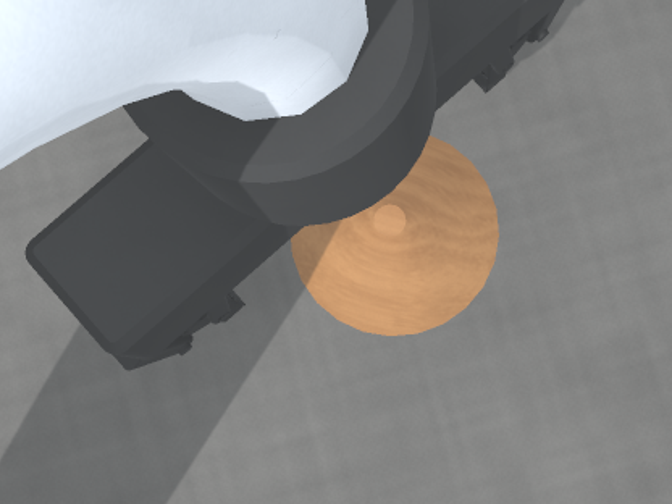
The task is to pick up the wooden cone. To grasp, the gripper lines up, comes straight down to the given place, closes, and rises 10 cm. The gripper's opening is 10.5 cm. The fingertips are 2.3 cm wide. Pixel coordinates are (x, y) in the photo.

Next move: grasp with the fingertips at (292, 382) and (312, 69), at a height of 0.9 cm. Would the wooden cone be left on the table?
Yes
